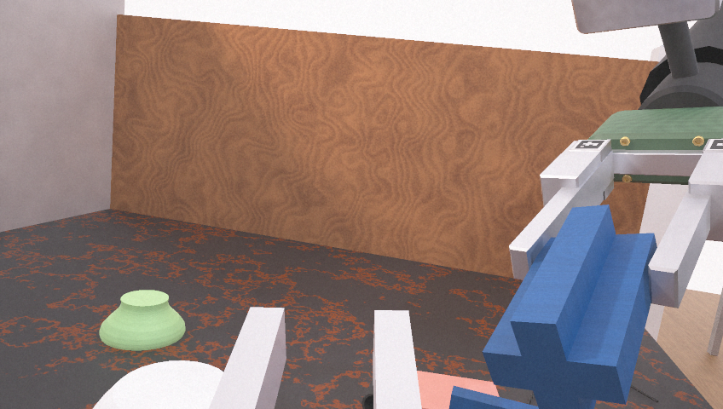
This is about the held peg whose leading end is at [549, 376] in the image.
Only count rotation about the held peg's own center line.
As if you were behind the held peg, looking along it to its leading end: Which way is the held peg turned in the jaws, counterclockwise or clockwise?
clockwise
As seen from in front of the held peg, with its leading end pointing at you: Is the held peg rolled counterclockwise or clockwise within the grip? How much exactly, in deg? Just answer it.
counterclockwise, 7.4 deg
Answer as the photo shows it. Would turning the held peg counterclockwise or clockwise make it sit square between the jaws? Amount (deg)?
clockwise, 7.4 deg
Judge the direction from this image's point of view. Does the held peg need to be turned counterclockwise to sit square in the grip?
no
